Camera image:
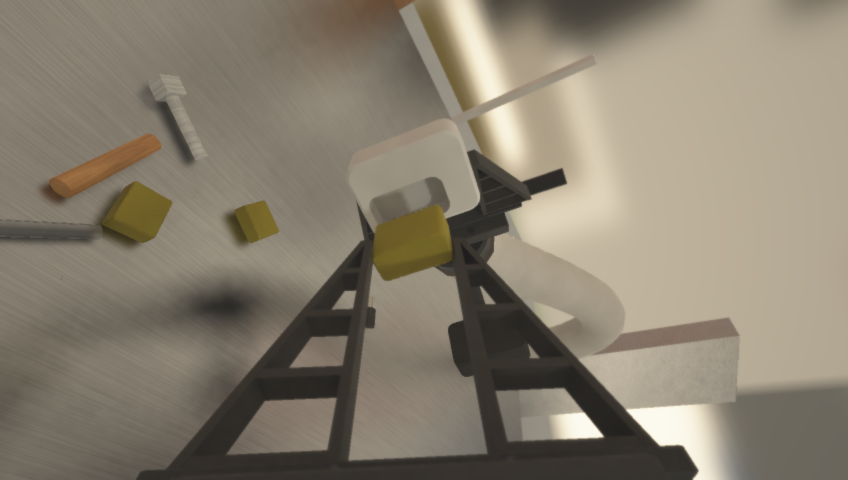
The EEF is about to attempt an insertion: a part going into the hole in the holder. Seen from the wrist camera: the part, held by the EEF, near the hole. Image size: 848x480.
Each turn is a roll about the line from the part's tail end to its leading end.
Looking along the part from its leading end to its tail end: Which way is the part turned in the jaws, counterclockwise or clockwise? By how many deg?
20° clockwise
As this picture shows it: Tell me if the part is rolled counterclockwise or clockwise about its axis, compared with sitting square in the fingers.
counterclockwise
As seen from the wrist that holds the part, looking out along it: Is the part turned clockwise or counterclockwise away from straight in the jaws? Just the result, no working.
counterclockwise
